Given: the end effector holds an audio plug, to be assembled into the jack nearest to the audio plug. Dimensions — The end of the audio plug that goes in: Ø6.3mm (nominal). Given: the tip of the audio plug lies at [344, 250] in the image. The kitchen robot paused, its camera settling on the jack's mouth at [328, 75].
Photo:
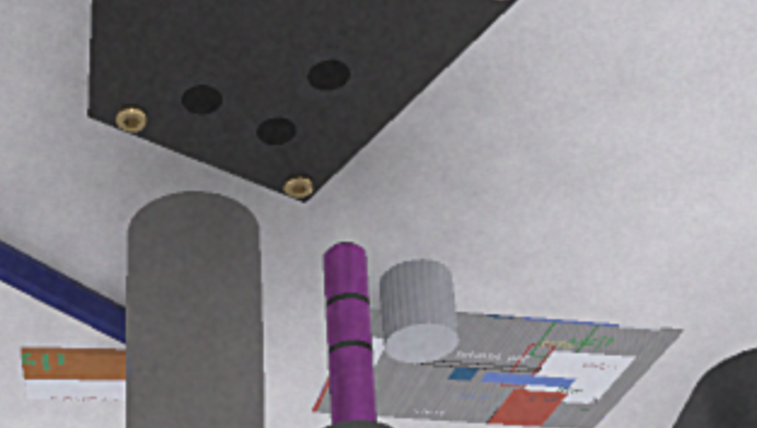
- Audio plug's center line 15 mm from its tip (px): [349, 341]
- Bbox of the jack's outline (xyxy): [307, 59, 350, 90]
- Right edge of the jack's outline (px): [350, 72]
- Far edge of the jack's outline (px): [329, 90]
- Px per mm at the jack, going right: 6.4
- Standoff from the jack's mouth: 35.6 mm
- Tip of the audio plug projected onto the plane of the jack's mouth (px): [331, 63]

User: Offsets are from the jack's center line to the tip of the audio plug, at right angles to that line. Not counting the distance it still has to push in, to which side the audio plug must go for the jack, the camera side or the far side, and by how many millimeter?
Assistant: To the far side, 2.4 mm.

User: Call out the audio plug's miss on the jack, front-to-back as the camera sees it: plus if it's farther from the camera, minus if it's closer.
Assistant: -2.4 mm

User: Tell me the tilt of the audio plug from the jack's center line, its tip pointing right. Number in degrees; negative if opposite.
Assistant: +1
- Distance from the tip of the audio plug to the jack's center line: 2.5 mm
